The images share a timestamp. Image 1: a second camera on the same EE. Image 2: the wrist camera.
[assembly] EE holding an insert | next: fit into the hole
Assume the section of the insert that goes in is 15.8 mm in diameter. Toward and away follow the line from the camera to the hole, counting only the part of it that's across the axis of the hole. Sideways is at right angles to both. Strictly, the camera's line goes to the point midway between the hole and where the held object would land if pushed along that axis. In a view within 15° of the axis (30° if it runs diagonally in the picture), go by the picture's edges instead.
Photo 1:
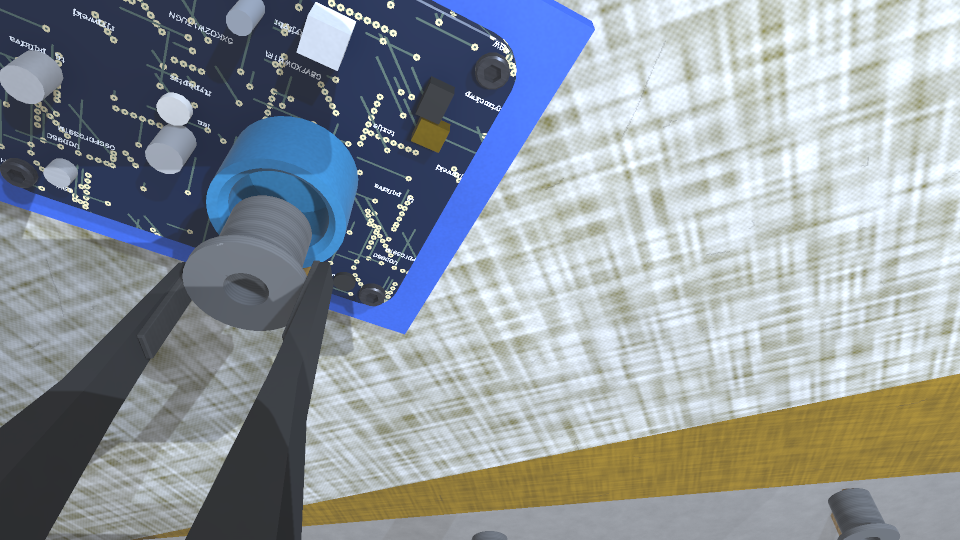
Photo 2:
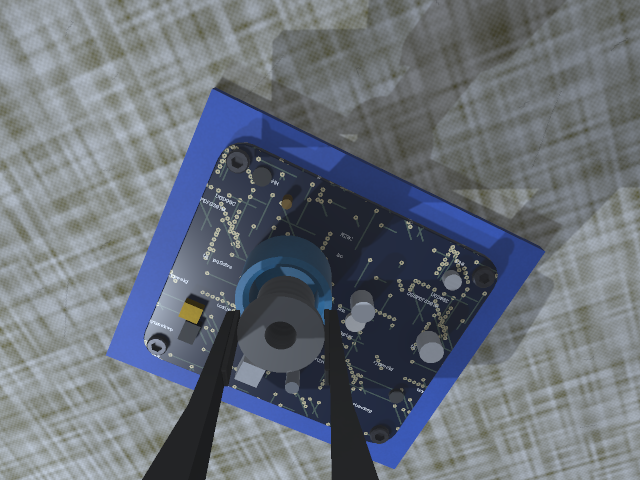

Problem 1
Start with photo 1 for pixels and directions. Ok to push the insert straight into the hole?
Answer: Yes. It's lined up and straight, so push it straight in.
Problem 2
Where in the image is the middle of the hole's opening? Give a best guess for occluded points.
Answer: x=277, y=217
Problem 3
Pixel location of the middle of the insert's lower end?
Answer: x=271, y=228
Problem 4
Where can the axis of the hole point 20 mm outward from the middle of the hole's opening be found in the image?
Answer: x=248, y=286
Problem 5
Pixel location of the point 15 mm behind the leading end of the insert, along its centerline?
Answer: x=250, y=280
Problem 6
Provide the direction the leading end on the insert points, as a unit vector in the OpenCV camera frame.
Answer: [0.00, -0.67, 0.74]
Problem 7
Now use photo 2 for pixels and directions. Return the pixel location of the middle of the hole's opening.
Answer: x=283, y=301
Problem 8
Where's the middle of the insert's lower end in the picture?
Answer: x=285, y=301
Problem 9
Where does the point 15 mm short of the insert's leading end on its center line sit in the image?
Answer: x=281, y=330
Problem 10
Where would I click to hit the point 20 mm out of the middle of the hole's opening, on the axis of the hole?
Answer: x=277, y=339
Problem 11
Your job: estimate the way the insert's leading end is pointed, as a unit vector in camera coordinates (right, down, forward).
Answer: [0.01, -0.36, 0.93]
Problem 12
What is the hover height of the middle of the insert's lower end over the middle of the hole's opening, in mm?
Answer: 2.2 mm
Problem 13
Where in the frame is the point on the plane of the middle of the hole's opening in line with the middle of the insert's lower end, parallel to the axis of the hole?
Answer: x=286, y=298
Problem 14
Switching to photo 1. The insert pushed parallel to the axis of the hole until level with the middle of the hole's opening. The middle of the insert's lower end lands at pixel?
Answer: x=274, y=222
